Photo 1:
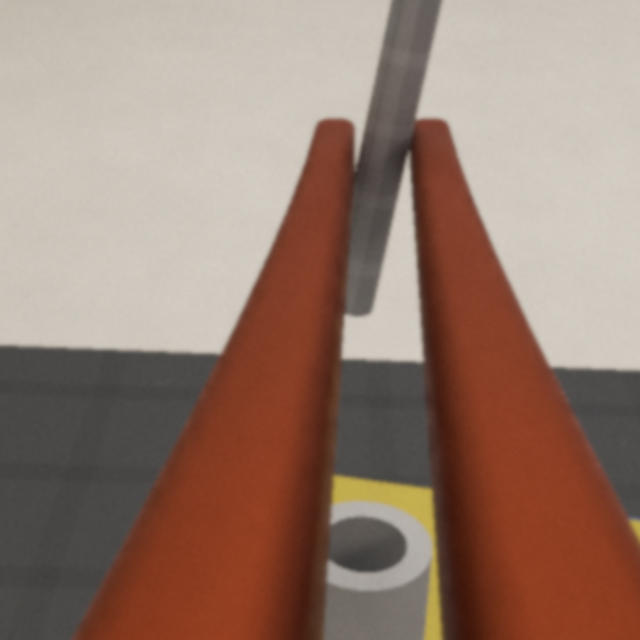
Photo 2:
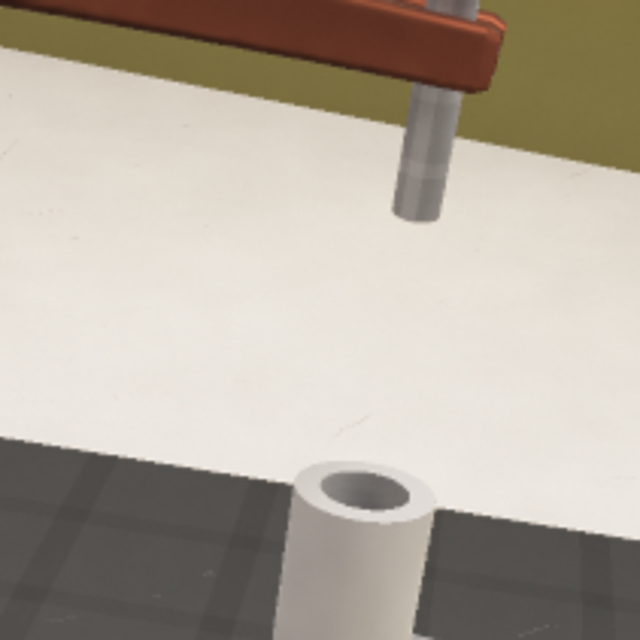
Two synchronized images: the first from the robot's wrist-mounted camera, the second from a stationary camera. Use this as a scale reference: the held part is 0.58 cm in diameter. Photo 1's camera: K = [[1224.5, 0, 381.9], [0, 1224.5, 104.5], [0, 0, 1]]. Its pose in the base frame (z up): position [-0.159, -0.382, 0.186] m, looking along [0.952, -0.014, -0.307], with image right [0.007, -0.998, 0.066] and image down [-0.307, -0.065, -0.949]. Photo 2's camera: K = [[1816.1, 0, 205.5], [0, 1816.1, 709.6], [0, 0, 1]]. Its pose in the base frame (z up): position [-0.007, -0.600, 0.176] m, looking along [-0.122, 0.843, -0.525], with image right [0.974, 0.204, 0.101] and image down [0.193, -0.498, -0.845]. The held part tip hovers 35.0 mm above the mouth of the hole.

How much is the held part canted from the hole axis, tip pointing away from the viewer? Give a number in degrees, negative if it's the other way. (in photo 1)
-1
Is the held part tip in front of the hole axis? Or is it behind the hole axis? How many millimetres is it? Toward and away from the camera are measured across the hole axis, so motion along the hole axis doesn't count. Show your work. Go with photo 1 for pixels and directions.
Photo 1: tip at (350, 305), hole at (364, 543)
Photo 2: tip at (415, 212), hole at (365, 490)
Let g be the gap along the axis, d the offset away from photo 1's camera, and s the offset to the right in photo 1
s ≈ -3.9 mm
In photo 1 it looks 28.0 mm out along the axis: 0.79 g + 0.61 d + 0.01 s = 28.0
In photo 2 it looks 0.7 mm across the axis (right is positive): 1.0 d - 0.08 s = 0.7
Solving: g = 35.2 mm, d = 0.4 mm
=> 0.4 mm behind
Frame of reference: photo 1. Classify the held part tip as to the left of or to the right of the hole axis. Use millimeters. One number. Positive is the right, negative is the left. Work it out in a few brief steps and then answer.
Tip at (350, 305), hole at (364, 543)
Gap along the axis ≈ 35.0 mm
Pushed straight in, it lands at (335, 539)
Its miss has a component of 29.4 px to the left
Scale that way ≈ 7.45 px/mm
Offset = 29.4 / 7.45 = 3.9 mm
=> -3.9
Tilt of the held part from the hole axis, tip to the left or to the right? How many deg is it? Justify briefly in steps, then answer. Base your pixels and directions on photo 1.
Tip at (350, 305)
30 mm back along its center line: (399, 80)
If it were straight, that would be at (365, 77)
The difference has a component of 34.6 px to the right
At about 8.45 px/mm, that's 34.6 / 8.45 = 4.1 mm
Its top leans asin(4.1 / 30) = 8° that way, so its tip points to the left
=> 8° left
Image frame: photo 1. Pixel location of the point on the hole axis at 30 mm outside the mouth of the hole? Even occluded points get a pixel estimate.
(378, 344)
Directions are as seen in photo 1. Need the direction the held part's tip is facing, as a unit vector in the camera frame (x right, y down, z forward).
[-0.20, 0.94, 0.28]
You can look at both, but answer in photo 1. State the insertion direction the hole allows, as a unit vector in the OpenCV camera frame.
[-0.07, 0.95, 0.31]
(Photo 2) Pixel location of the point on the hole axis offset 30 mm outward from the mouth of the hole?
(402, 262)
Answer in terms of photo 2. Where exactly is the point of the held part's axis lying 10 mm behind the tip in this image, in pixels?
(430, 131)
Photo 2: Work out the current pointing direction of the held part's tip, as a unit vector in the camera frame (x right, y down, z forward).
[-0.09, 0.77, 0.64]
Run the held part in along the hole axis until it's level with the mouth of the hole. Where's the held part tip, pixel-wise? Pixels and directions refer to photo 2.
(372, 479)
